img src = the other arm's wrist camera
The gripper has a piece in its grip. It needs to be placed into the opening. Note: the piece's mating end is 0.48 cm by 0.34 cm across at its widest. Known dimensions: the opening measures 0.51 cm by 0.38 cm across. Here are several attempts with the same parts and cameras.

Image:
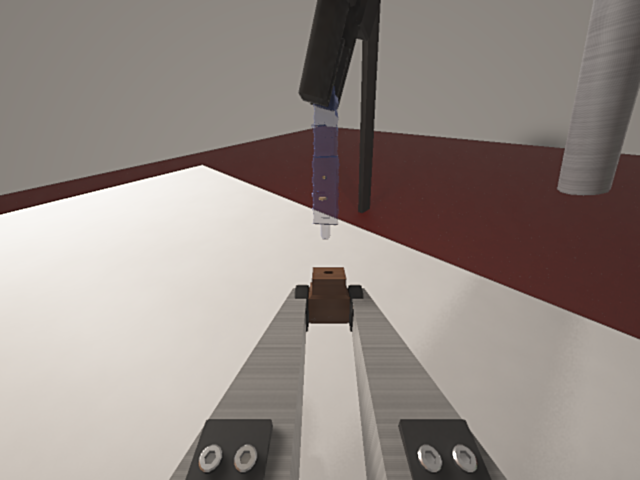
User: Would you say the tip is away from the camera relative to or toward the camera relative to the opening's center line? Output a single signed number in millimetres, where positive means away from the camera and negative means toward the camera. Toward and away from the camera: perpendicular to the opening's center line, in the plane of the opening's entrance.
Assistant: 0.7
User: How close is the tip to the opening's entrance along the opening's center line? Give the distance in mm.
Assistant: 16.9 mm

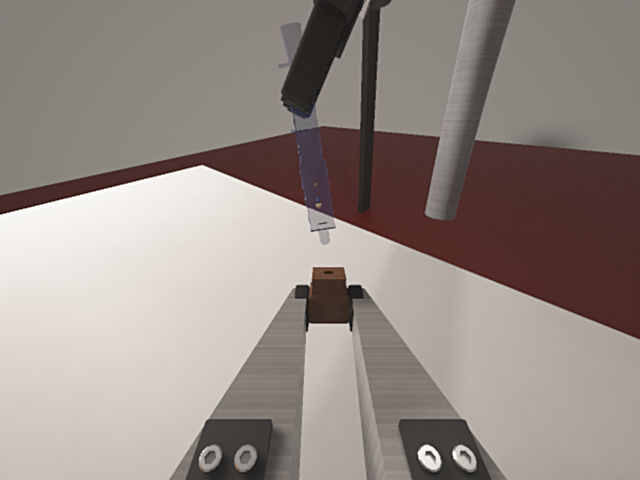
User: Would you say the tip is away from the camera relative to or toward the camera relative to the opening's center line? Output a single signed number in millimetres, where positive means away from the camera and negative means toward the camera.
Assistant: -0.1
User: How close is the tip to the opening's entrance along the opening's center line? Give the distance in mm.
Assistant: 14.7 mm

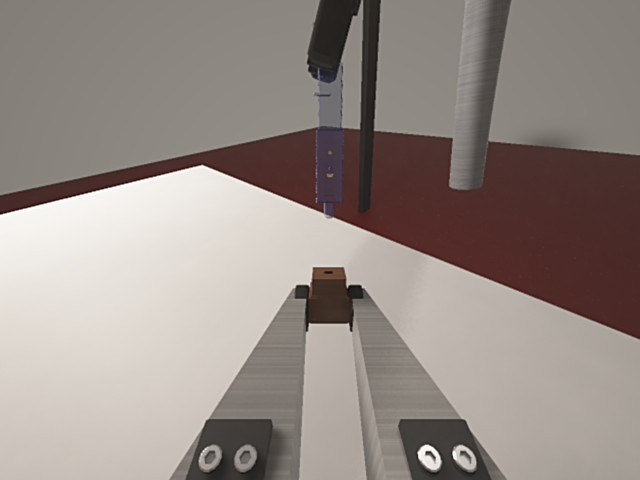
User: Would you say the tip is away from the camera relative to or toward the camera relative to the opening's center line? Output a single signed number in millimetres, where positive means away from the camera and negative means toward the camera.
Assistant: 0.0
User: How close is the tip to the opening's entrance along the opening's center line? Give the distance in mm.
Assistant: 27.5 mm

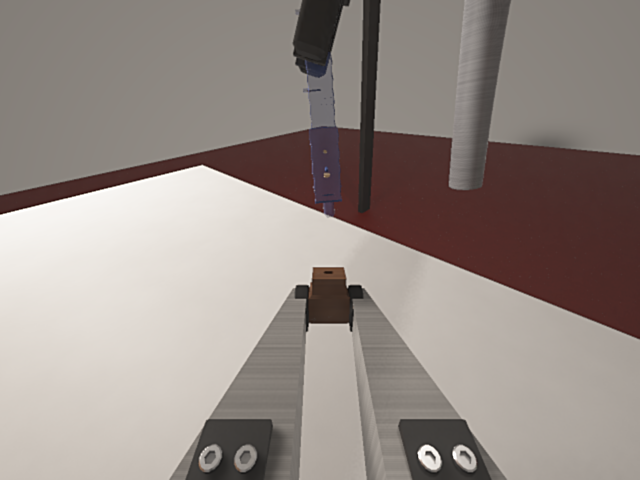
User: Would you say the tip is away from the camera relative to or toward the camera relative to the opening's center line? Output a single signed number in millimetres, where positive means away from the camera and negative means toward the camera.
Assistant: -1.4
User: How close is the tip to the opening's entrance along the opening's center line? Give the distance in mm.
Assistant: 28.2 mm
